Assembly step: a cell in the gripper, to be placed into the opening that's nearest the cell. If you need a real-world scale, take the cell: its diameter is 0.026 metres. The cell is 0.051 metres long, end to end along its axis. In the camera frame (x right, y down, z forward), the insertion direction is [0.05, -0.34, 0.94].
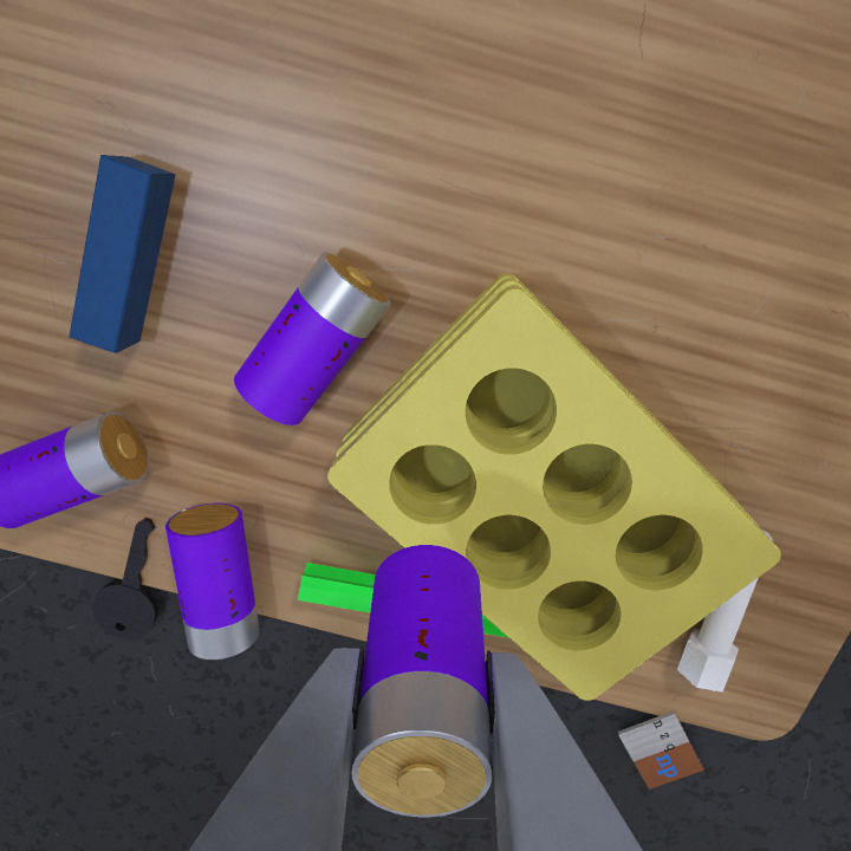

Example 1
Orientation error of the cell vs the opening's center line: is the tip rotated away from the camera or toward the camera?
toward
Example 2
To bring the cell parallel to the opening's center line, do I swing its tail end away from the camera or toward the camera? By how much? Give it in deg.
10 degrees toward
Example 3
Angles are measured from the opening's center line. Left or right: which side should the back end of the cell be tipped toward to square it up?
Left
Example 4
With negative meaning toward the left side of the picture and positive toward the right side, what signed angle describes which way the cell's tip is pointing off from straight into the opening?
-2°
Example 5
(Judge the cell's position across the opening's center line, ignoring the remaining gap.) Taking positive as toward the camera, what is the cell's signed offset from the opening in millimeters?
-6.3 mm
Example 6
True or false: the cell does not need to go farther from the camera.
True
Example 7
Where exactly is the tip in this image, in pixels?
(426,584)
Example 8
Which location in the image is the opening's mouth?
(432,485)
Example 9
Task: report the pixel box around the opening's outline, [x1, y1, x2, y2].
[389, 445, 475, 524]
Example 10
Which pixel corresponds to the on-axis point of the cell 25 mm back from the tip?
(424,667)
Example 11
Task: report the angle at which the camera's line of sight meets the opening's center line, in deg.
25
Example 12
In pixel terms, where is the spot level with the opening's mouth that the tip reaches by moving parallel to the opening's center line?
(433,504)
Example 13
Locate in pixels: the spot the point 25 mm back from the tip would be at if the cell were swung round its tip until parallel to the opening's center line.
(421,650)
